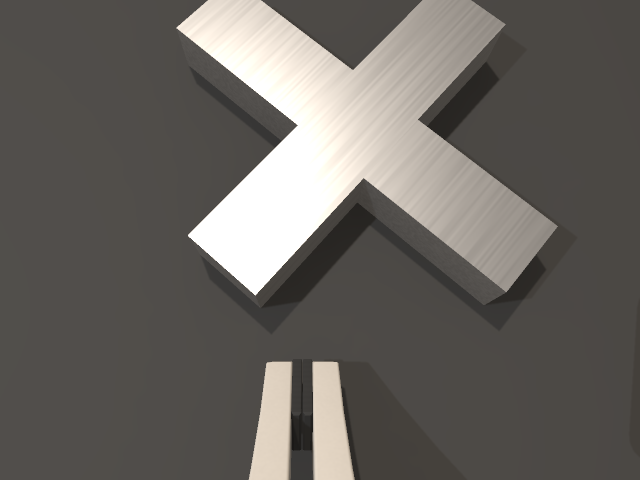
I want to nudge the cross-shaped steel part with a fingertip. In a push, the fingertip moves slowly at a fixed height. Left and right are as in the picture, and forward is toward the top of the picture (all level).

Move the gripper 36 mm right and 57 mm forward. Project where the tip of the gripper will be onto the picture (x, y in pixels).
(441, 153)

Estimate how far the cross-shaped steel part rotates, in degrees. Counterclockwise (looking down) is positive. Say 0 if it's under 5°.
28
